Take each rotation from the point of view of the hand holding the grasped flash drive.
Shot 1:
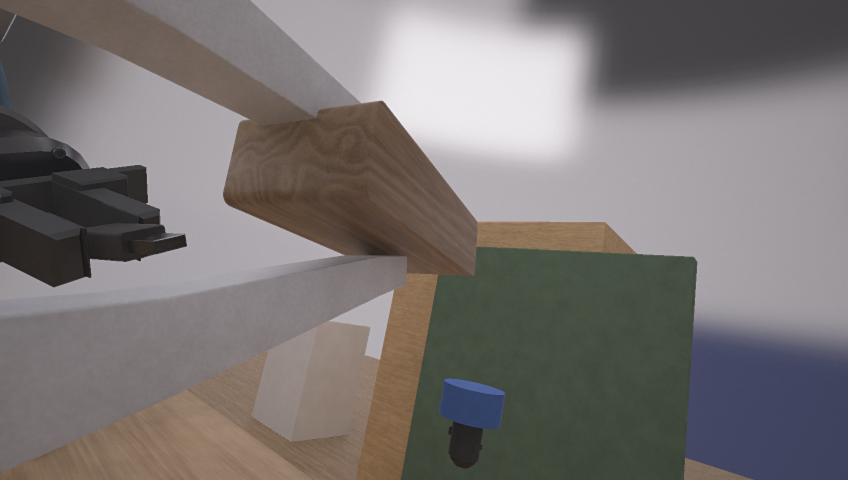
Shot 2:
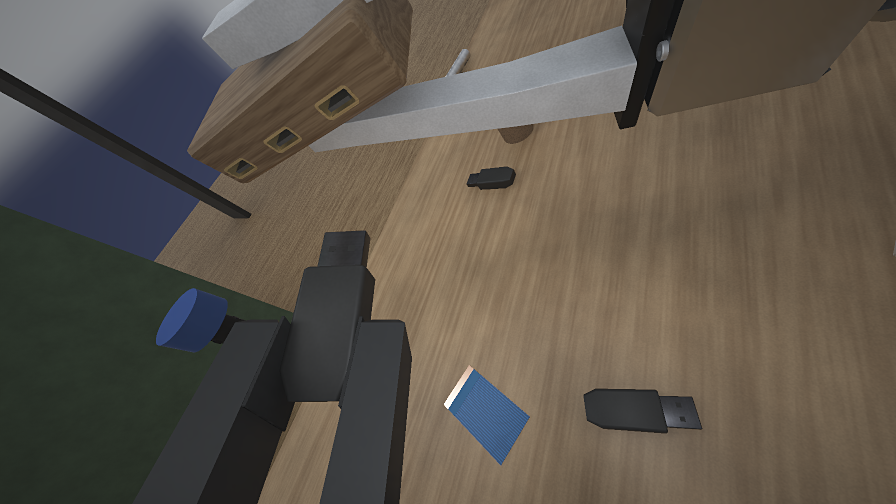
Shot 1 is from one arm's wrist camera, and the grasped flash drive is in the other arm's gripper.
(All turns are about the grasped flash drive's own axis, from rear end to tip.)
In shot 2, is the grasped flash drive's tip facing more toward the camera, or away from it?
Away

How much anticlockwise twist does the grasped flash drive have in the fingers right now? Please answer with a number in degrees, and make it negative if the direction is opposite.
4.2
